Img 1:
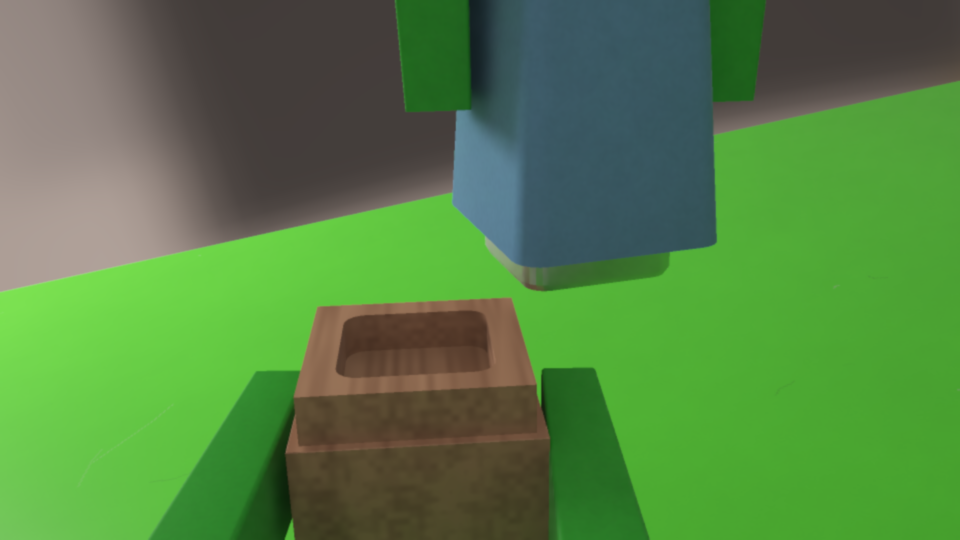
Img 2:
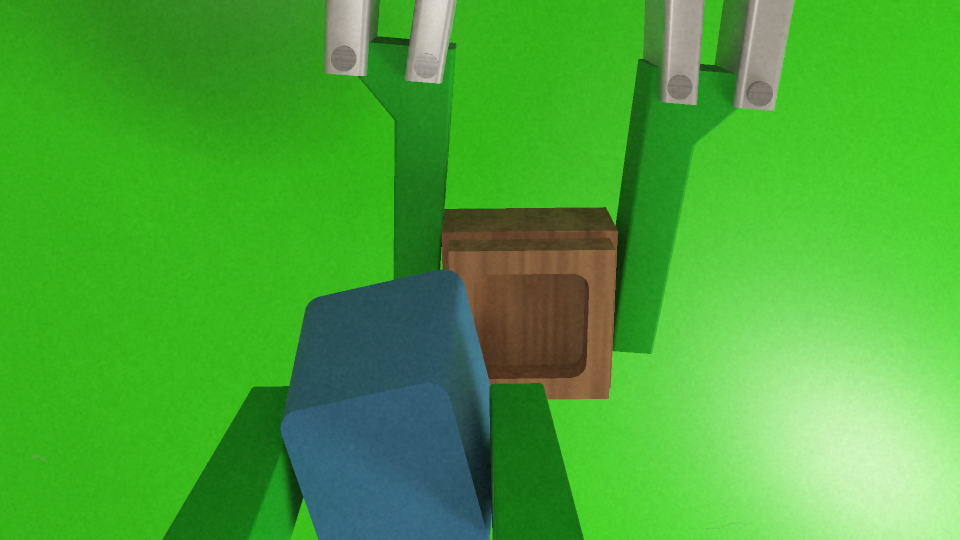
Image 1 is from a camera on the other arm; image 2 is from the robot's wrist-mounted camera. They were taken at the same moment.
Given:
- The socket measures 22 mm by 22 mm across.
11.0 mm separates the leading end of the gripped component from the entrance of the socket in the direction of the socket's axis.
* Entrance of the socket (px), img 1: (415, 341)
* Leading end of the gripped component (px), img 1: (573, 260)
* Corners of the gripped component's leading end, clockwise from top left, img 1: (484, 247), (608, 233), (671, 274), (531, 293)
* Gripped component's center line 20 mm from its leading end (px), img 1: (575, 122)
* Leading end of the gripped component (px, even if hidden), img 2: (407, 358)
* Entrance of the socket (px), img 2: (531, 327)
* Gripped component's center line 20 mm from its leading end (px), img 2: (399, 412)
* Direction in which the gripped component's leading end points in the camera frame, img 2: [-0.01, -0.33, 0.94]
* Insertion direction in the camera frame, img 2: [-0.01, -0.33, 0.94]
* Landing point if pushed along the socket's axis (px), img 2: (411, 334)
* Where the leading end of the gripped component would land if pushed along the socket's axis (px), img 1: (572, 330)
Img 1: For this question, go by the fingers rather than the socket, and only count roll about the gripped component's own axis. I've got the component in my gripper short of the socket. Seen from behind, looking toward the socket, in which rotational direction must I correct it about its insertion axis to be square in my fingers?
Clockwise
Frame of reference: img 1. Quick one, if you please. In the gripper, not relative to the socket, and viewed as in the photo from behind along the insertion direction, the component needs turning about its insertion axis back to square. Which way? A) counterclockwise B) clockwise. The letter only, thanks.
B
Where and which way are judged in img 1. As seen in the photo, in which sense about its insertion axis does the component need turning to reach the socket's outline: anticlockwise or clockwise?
clockwise
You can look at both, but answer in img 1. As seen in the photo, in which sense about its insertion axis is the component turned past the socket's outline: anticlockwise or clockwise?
anticlockwise
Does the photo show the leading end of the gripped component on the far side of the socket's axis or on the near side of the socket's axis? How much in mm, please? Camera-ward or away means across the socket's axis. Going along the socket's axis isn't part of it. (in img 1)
Far side, 3.0 mm
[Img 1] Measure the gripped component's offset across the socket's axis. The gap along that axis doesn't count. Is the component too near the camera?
No
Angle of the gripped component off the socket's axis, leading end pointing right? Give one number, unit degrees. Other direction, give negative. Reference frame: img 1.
0
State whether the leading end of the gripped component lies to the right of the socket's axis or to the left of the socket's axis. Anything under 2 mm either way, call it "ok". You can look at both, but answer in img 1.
Right
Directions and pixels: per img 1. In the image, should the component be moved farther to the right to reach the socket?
No
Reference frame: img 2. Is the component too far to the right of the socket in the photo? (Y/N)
N
